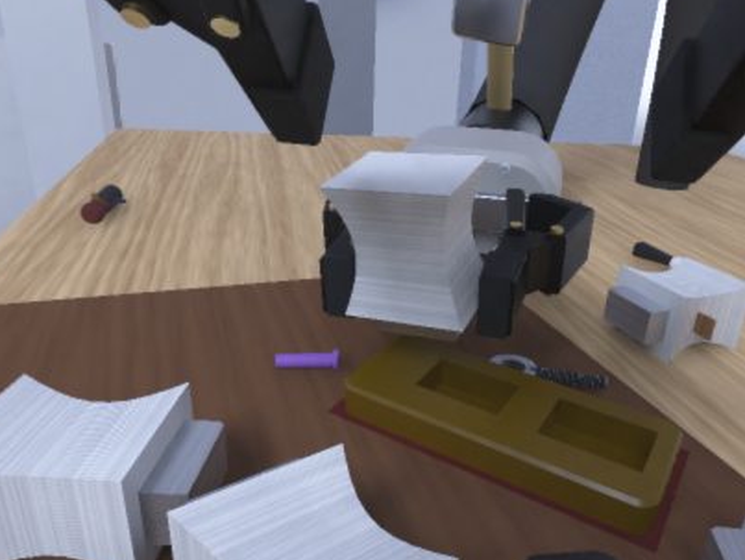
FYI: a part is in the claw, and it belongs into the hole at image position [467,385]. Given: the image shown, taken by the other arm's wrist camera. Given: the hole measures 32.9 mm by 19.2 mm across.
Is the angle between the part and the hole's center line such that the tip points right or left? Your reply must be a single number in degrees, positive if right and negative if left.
6.6
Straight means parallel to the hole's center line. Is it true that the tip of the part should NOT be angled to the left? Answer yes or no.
no
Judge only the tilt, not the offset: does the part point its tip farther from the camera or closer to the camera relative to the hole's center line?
farther
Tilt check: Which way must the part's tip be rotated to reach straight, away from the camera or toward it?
The tip must be rotated 2.9° toward the camera.
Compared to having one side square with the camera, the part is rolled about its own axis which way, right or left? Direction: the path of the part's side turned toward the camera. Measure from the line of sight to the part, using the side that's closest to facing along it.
left
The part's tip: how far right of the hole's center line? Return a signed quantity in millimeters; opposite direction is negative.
-16
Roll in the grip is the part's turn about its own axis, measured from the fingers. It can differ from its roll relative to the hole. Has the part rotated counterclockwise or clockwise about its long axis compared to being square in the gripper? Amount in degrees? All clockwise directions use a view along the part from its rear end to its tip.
clockwise, 9.3 degrees
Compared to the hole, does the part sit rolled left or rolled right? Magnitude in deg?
right, 8.4 degrees
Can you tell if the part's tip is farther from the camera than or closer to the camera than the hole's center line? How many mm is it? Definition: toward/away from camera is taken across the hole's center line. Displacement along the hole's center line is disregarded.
farther, 8 mm
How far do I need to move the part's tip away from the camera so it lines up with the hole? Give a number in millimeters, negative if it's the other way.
-8
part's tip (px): (425, 324)
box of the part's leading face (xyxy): [380, 307, 470, 342]
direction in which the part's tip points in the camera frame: [0.09, 0.85, 0.52]
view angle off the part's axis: 56.9 degrees
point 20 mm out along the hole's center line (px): (470, 338)
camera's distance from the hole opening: 22.1 cm
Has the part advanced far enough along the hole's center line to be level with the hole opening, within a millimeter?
no
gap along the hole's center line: 20 mm
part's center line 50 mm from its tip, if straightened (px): (427, 188)
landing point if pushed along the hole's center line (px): (425, 371)
